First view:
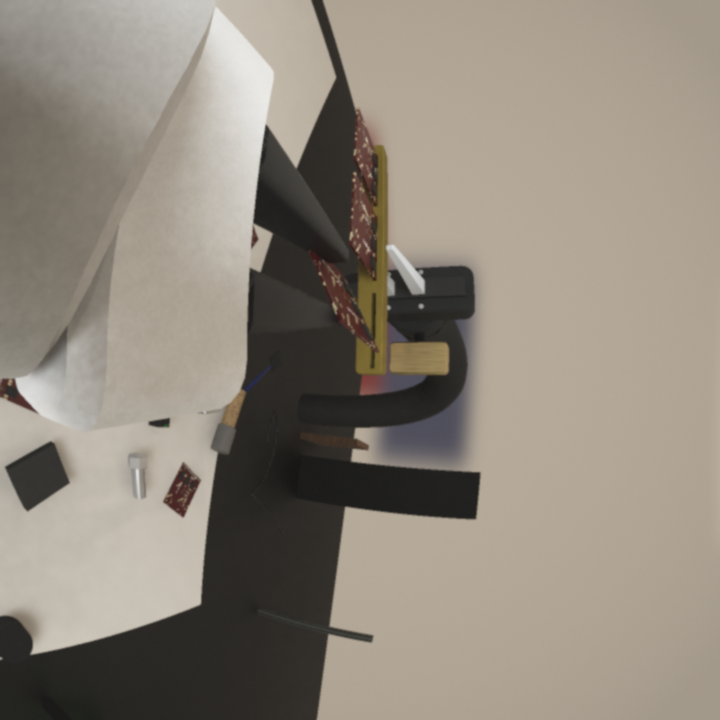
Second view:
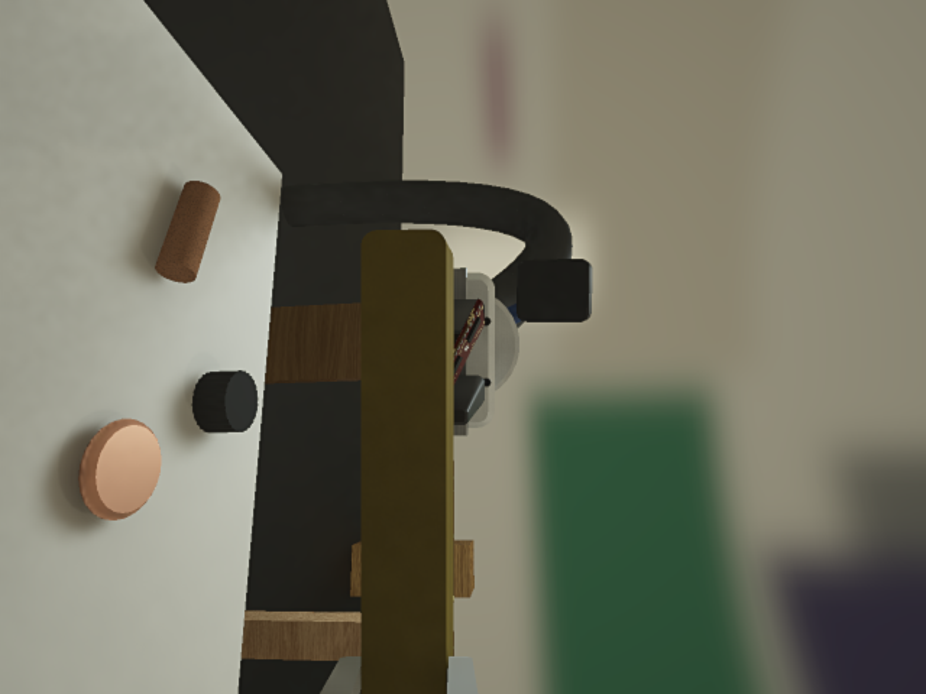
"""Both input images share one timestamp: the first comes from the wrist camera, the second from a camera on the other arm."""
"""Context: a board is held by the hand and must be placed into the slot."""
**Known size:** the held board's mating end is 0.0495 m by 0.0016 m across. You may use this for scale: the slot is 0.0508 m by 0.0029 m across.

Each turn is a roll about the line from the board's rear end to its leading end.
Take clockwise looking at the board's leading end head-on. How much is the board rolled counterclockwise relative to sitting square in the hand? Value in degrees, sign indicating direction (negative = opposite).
-27

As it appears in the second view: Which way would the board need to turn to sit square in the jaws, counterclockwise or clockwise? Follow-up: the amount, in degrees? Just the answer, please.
counterclockwise, 27°

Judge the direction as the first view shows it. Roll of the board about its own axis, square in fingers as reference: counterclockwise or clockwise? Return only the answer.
counterclockwise

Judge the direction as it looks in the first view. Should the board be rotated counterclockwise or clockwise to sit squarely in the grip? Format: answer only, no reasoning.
clockwise
